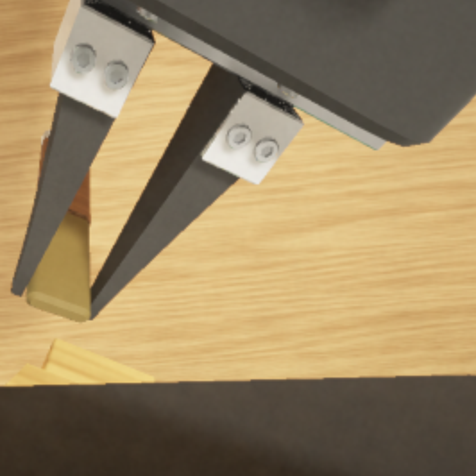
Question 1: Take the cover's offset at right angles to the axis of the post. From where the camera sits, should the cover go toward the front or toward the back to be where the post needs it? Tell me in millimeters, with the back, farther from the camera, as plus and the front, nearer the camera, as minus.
-2.7 mm

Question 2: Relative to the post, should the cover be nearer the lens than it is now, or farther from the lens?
Nearer

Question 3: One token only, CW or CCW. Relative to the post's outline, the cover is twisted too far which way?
CCW

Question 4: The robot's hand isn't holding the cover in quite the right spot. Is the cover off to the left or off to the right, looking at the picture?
It's off to the right.

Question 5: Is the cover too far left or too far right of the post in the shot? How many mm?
Right, 12.2 mm

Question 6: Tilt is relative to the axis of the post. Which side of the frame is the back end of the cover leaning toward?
Left

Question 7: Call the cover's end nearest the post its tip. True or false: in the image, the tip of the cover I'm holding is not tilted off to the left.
True

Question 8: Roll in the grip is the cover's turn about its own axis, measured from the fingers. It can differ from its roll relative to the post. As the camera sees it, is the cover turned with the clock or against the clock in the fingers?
with

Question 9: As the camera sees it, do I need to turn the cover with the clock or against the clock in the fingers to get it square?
against

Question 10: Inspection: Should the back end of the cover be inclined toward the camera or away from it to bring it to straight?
The back end should be inclined 5° away from the camera.
